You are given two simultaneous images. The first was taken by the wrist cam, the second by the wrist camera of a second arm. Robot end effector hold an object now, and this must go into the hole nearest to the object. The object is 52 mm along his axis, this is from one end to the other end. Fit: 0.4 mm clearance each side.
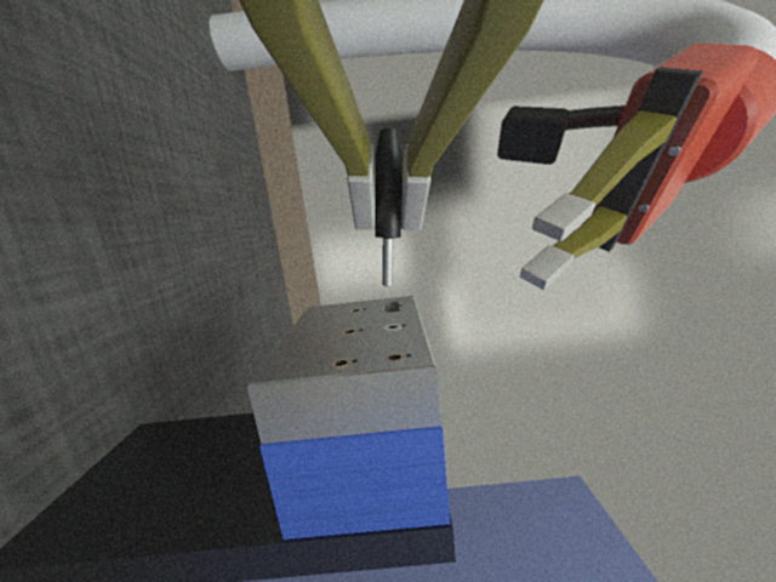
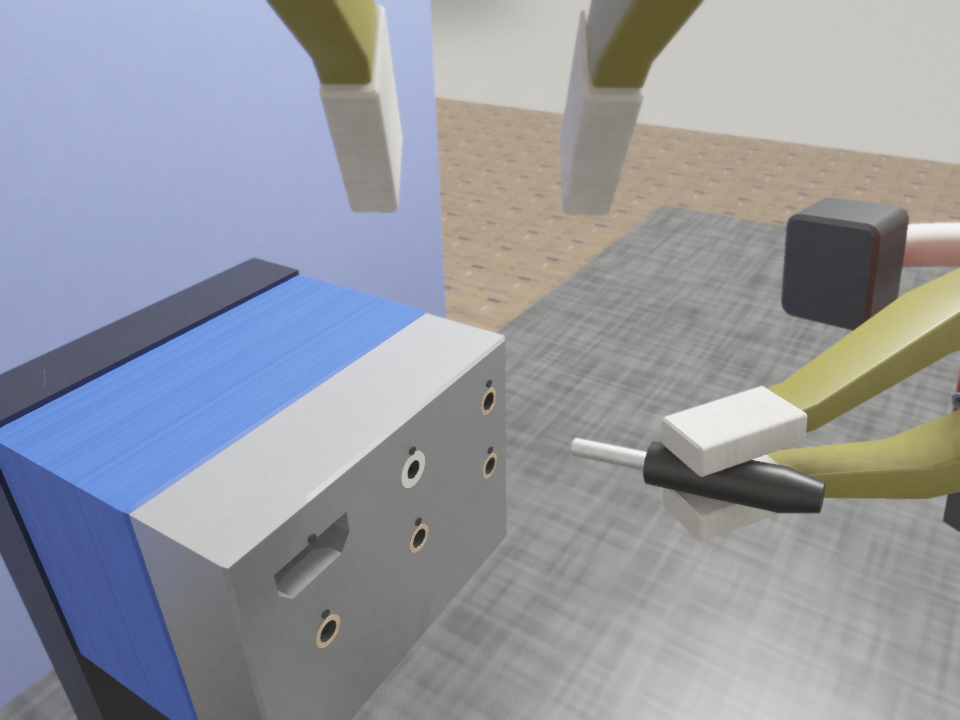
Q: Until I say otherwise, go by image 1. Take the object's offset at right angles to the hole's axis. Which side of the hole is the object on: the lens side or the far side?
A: the far side

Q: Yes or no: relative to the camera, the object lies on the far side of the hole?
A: Yes

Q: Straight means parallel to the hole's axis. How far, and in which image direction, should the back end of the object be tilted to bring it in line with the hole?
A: 6.9° to the left

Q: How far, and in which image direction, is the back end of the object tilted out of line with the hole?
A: 6.9° to the right

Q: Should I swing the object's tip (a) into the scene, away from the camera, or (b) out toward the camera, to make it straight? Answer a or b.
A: b

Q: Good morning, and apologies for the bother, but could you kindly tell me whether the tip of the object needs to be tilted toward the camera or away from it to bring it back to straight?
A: Toward
